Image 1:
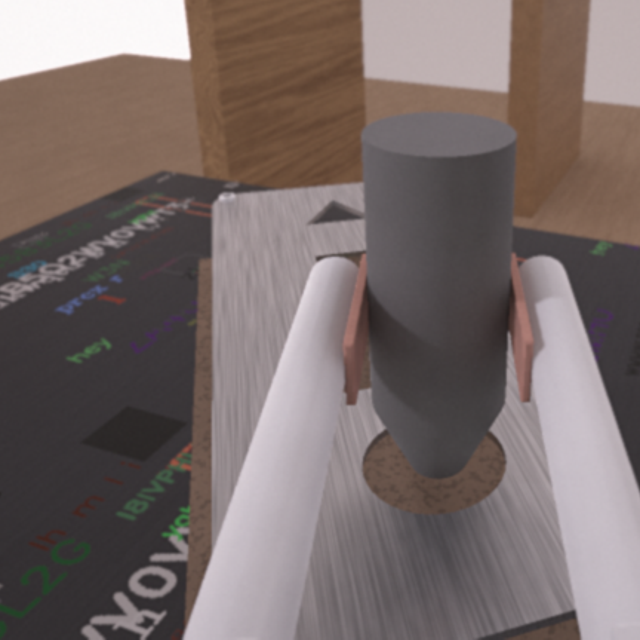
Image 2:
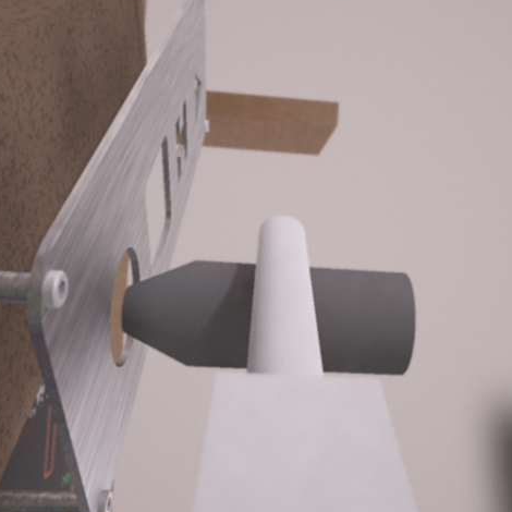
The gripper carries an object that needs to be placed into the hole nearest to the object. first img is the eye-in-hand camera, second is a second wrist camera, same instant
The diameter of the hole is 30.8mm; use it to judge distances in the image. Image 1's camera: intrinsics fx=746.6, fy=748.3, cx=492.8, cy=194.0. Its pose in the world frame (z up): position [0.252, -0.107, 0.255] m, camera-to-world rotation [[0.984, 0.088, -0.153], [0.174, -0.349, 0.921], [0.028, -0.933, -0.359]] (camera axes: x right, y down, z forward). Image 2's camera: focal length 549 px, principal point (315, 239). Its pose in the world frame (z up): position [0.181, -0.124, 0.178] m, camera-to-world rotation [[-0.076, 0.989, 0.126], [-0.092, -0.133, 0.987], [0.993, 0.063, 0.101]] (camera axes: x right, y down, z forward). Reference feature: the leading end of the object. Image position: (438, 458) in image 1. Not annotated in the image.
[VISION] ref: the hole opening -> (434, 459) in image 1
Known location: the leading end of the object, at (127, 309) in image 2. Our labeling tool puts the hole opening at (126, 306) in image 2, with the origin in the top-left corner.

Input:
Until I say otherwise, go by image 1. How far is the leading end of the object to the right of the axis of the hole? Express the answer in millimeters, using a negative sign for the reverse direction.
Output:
1
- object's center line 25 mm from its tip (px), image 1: (439, 359)
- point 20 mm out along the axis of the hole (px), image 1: (434, 381)
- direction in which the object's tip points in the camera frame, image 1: [-0.03, 0.93, 0.36]
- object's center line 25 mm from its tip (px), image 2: (224, 314)
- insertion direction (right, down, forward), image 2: [-0.99, -0.06, -0.10]
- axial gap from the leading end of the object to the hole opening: 0 mm
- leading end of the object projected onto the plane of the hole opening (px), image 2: (126, 309)
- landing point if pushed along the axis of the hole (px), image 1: (438, 459)

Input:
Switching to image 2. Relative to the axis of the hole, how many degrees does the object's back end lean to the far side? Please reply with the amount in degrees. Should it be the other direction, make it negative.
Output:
0
